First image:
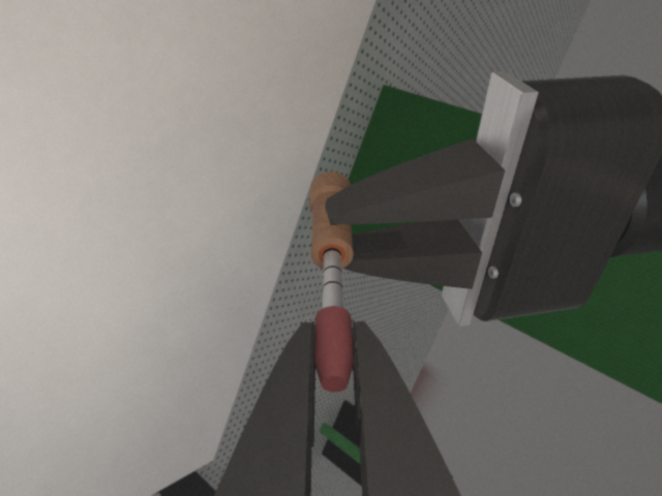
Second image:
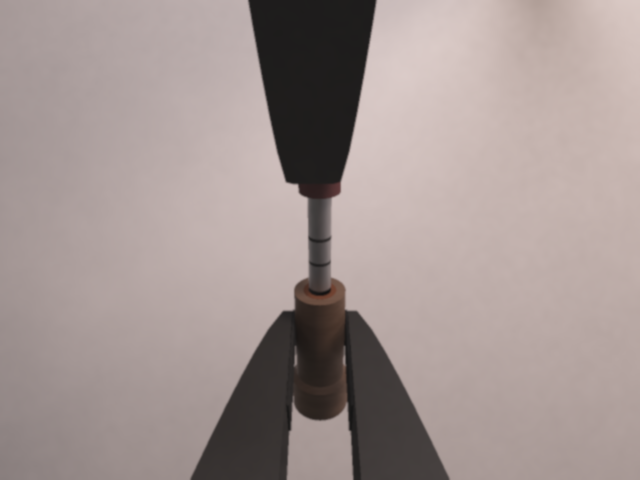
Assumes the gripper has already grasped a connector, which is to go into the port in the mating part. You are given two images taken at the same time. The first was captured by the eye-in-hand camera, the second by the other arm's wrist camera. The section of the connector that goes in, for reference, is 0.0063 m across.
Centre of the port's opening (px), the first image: (332, 254)
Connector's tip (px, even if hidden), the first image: (332, 255)
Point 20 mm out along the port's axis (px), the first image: (332, 294)
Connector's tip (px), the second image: (319, 288)
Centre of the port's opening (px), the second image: (319, 289)
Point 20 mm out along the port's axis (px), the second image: (319, 227)
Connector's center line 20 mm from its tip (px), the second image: (319, 225)
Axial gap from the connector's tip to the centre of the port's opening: 1 mm
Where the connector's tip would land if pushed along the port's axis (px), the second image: (319, 289)
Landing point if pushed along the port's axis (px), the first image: (332, 254)
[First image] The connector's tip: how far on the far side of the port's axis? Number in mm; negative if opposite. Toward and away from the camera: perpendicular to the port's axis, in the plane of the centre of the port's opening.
0
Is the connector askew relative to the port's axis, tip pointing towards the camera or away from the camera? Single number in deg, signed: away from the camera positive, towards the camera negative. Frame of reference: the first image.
0
